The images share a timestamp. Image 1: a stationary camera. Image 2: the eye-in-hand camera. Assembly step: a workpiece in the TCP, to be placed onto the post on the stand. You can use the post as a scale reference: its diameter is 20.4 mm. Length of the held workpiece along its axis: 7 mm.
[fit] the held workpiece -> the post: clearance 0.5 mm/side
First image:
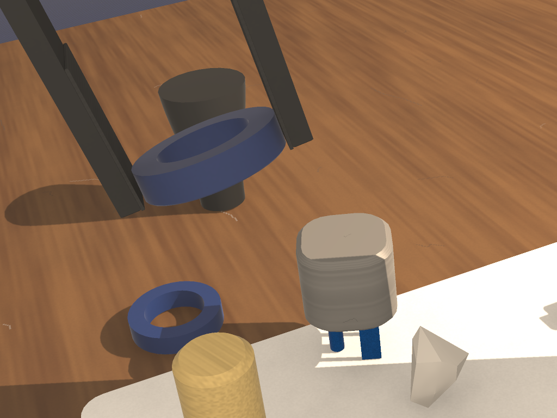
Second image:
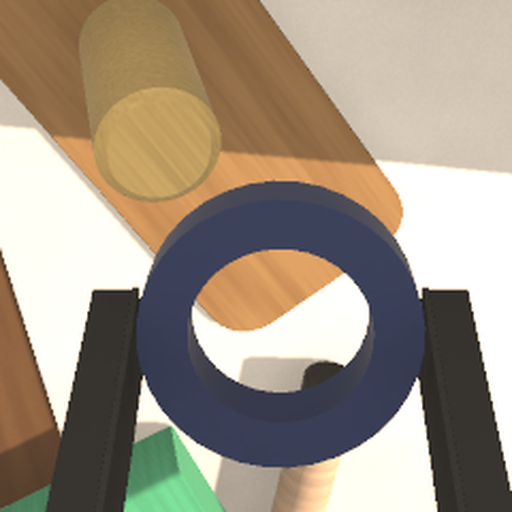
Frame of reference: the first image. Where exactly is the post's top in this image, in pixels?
(211, 353)
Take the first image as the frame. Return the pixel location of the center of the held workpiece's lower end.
(215, 169)
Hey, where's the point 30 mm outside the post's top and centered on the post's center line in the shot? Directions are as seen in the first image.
(189, 250)
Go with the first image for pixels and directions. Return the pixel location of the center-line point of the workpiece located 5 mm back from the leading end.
(206, 149)
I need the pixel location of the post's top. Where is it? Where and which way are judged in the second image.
(159, 151)
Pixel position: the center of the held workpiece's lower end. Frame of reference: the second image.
(280, 311)
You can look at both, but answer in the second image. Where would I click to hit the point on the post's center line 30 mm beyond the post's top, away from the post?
(185, 250)
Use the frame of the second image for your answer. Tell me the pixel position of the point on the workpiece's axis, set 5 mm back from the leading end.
(280, 329)
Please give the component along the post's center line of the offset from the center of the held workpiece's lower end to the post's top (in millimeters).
48.1 mm
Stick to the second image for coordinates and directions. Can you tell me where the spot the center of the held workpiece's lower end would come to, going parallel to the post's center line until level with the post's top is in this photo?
(216, 139)
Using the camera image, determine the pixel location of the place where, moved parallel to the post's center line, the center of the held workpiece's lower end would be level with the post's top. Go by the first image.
(247, 342)
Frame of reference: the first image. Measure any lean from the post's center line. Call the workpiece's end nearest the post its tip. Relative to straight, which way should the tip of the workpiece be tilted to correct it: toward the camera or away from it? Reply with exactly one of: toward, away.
away
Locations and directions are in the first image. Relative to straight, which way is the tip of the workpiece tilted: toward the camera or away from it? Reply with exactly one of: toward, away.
toward
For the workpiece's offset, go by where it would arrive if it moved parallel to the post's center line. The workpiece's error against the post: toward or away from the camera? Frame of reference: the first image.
Away
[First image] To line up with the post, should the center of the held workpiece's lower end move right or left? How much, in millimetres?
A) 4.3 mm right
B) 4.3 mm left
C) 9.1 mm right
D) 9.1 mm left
D
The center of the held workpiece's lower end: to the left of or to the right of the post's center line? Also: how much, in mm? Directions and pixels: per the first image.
Right, 9.1 mm
